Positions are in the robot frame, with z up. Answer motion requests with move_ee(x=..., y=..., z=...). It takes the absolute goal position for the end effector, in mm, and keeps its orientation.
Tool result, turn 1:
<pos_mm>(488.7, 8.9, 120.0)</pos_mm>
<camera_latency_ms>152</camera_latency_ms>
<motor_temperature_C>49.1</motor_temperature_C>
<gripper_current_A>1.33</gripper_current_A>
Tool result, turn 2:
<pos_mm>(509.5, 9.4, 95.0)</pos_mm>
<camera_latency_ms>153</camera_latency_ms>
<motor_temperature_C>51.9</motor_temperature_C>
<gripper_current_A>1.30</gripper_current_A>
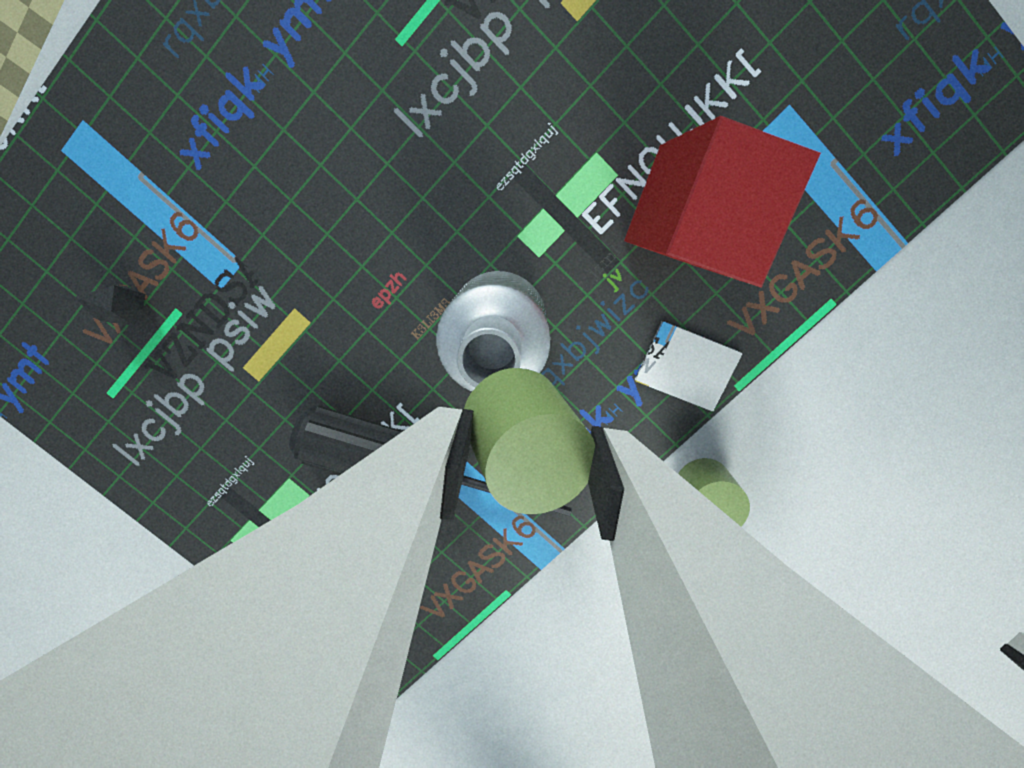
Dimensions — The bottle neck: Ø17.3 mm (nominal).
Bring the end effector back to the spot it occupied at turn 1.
move_ee(x=488.7, y=8.9, z=120.0)
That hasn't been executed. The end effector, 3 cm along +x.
move_ee(x=539.5, y=9.4, z=95.0)
